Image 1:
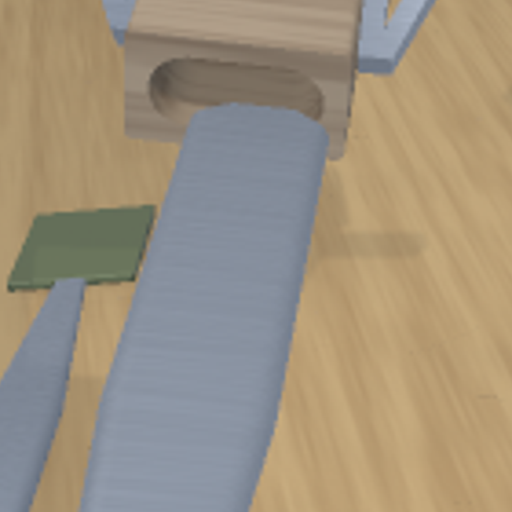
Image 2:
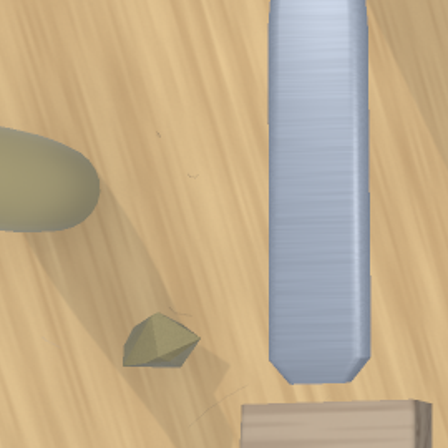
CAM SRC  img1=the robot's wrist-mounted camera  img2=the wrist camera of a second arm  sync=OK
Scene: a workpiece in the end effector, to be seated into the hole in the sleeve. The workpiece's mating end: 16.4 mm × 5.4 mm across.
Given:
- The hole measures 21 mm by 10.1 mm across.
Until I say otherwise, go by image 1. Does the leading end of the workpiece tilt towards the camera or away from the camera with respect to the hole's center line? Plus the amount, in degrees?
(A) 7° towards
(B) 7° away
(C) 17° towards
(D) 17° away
B
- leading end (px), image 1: (263, 118)
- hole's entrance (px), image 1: (236, 97)
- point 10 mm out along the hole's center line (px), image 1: (225, 146)
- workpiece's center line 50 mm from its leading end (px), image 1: (202, 358)
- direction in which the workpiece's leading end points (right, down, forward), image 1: [-0.05, -0.50, 0.87]
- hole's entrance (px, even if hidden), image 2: (341, 404)
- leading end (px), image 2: (320, 383)
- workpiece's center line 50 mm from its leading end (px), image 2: (318, 80)
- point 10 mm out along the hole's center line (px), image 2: (343, 342)
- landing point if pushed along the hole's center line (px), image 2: (319, 404)
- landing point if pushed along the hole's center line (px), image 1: (266, 101)
